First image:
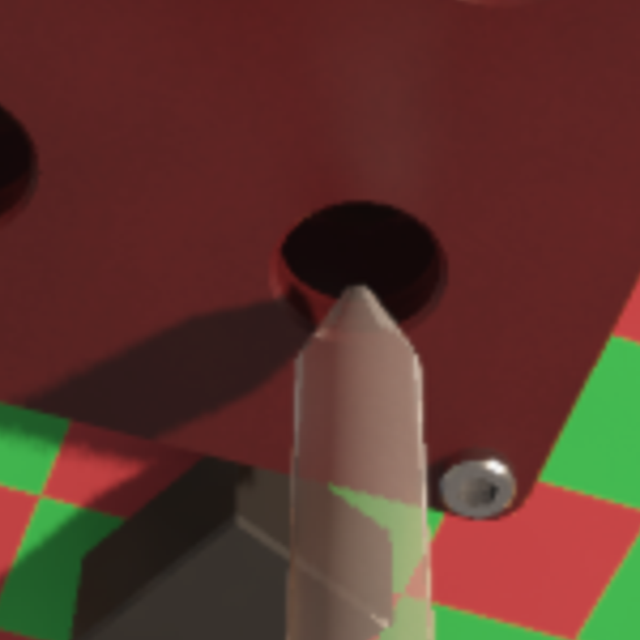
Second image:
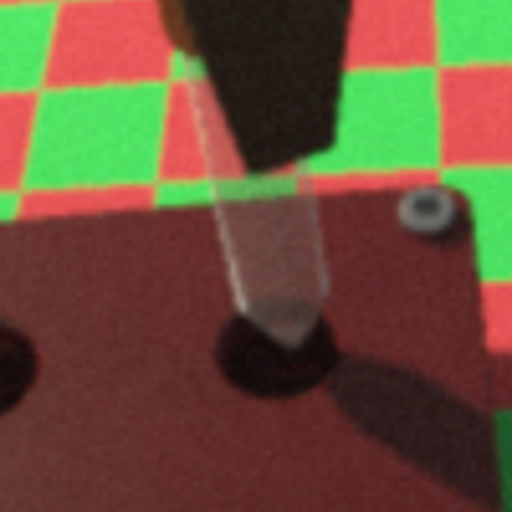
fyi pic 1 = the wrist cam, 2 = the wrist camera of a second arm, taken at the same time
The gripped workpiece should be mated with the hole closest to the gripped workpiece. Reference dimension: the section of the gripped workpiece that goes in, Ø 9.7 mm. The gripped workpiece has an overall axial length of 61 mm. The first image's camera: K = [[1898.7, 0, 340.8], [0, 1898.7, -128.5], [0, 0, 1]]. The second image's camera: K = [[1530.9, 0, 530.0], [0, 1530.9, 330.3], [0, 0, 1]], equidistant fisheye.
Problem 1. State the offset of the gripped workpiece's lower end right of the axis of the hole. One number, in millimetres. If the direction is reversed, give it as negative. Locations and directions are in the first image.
0
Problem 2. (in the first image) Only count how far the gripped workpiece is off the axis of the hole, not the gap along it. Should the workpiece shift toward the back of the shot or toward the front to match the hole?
Toward the front
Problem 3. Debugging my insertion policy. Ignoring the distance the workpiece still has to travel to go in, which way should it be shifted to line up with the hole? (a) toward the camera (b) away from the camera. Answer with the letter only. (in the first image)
a
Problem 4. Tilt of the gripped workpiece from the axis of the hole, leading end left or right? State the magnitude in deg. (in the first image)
0 degrees
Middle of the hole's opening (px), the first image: (358, 273)
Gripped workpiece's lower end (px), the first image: (357, 298)
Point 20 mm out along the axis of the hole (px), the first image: (360, 449)
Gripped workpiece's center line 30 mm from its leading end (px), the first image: (359, 584)
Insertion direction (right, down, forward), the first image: [0.00, -0.45, 0.89]
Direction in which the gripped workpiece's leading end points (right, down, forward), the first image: [0.00, -0.45, 0.89]
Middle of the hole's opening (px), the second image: (278, 347)
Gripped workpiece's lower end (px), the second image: (292, 337)
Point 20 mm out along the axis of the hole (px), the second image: (254, 234)
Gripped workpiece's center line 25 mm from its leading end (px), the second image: (262, 191)
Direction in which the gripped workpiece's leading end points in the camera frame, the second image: [-0.01, 0.57, 0.82]
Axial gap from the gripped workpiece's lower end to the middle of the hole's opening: 1 mm
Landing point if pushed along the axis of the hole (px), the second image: (293, 342)
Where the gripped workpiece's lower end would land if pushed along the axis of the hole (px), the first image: (357, 290)
